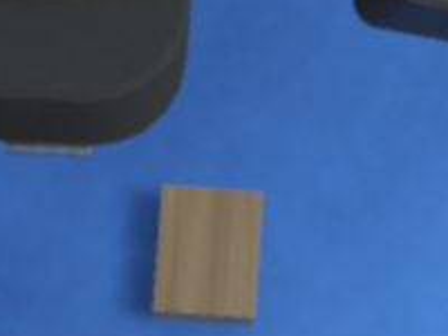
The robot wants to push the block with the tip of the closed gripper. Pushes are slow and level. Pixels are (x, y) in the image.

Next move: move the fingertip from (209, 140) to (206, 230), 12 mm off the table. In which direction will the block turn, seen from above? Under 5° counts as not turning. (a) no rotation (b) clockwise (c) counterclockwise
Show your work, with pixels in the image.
In the image, it goes mostly down.
The center of mass is at (207, 256).
The push's line passes through the center of mass.
Pushing down, through the center of mass, slides it with almost no turn.
Answer: a
